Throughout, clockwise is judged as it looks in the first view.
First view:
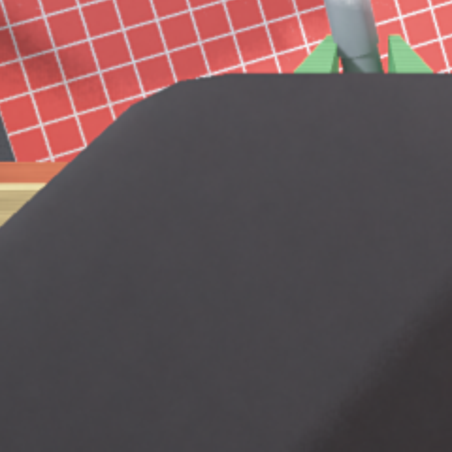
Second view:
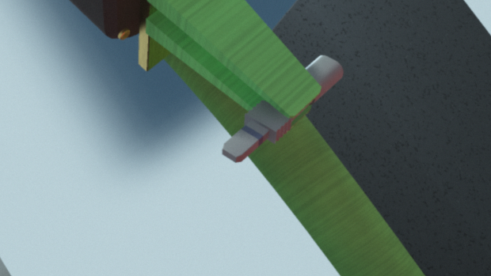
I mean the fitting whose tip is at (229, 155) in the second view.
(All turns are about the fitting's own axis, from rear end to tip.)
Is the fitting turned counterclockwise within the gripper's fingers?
no
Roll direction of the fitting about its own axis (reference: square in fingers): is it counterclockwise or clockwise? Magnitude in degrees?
18 degrees clockwise
